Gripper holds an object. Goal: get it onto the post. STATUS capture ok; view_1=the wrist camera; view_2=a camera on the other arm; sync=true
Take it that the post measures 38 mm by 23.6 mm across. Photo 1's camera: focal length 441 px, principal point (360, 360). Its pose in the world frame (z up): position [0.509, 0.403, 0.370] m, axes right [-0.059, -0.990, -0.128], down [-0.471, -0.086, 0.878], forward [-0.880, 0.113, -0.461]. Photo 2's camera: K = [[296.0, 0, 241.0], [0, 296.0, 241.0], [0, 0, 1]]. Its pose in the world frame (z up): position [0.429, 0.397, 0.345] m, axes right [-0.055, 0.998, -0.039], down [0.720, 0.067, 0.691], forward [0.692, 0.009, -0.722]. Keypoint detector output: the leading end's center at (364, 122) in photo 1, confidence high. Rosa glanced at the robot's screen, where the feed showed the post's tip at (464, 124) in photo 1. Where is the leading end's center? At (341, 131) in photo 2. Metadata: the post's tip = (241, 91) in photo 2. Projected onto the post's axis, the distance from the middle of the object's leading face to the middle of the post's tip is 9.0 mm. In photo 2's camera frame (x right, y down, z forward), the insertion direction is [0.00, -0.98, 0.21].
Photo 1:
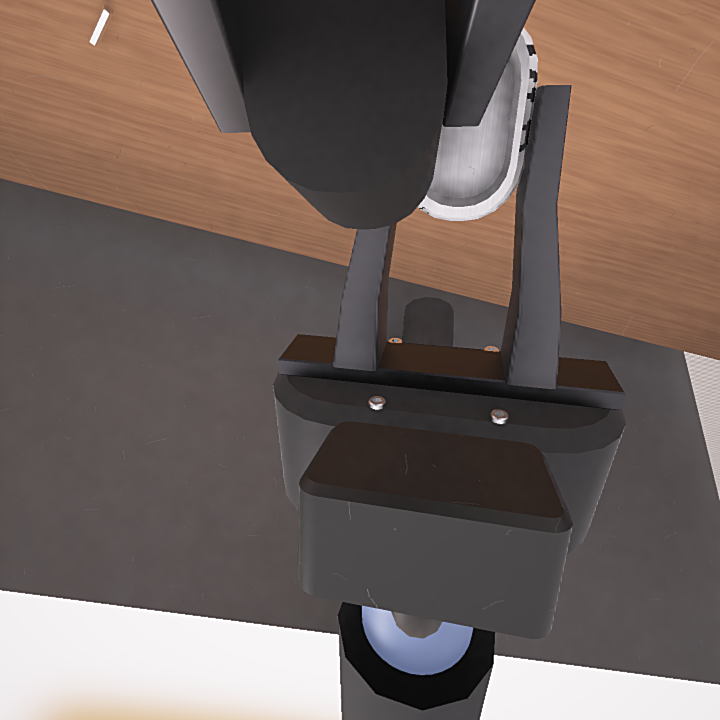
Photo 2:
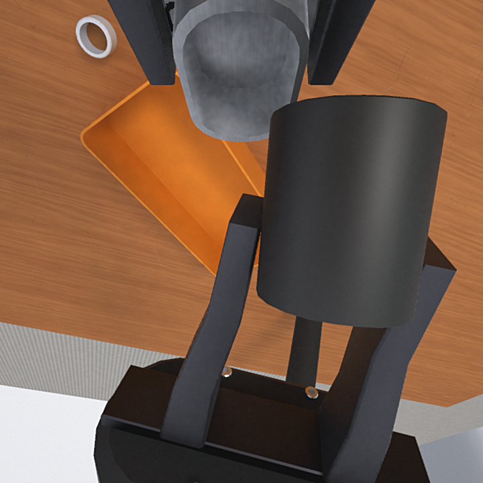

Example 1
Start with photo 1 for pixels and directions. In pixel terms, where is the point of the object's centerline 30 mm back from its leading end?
(341, 33)
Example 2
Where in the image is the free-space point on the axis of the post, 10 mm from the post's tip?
(464, 124)
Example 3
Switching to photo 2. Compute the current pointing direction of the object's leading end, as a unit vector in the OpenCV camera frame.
[0.07, -0.99, -0.14]
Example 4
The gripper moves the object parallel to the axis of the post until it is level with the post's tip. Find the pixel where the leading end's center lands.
(338, 92)
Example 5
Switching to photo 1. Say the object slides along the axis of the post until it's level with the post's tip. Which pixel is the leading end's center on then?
(372, 123)
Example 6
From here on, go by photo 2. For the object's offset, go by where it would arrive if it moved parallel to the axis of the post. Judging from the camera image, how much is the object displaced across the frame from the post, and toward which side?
19 mm toward the right
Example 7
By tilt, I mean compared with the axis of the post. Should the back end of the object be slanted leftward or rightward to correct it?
It should be slanted rightward.
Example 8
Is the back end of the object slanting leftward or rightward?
It slants leftward.
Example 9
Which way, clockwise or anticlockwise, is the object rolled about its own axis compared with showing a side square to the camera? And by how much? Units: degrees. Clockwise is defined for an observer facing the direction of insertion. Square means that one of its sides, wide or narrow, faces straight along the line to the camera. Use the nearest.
Clockwise, 10°
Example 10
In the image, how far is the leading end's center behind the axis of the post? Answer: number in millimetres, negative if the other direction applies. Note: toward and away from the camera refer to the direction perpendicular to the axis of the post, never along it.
4
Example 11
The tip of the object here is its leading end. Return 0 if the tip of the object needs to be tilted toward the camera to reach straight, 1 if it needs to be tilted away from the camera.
1
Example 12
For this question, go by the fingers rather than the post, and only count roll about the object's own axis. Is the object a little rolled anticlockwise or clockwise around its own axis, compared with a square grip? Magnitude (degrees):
Anticlockwise, 1°
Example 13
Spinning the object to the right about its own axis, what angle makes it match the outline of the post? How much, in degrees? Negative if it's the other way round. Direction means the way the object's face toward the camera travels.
6
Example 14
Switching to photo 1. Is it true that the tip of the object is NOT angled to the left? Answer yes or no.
no
